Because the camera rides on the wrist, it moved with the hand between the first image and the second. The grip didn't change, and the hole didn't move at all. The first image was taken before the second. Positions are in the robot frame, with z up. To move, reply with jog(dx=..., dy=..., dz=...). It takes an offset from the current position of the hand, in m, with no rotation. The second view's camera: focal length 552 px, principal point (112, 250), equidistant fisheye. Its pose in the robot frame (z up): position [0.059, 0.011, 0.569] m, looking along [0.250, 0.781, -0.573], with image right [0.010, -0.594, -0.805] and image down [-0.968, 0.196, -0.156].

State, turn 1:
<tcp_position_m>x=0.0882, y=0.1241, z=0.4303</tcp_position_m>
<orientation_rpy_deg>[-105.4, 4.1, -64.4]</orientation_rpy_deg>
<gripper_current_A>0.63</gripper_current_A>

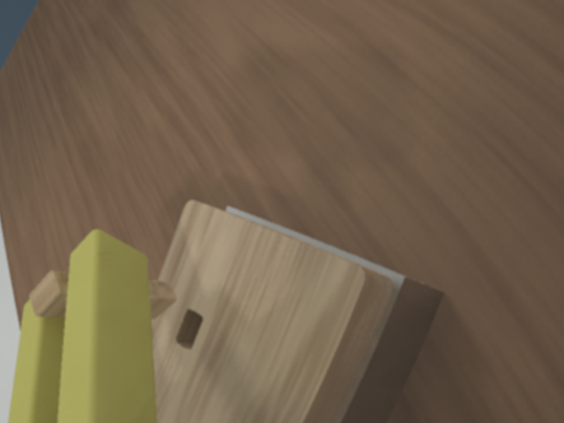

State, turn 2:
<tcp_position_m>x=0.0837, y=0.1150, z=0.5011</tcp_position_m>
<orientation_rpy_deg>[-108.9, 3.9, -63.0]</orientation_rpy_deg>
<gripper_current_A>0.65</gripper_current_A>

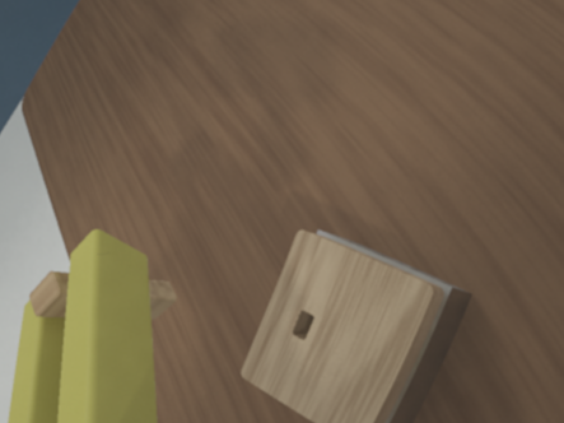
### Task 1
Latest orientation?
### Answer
[-108.9, 3.9, -63.0]
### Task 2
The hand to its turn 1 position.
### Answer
jog(dx=0.0045, dy=0.0091, dz=-0.0708)
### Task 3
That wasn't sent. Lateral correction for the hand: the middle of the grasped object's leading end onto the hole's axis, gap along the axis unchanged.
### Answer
jog(dx=-0.0067, dy=0.0011, dz=-0.0004)
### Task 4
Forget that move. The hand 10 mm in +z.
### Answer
jog(dx=0.0000, dy=0.0000, dz=0.0100)
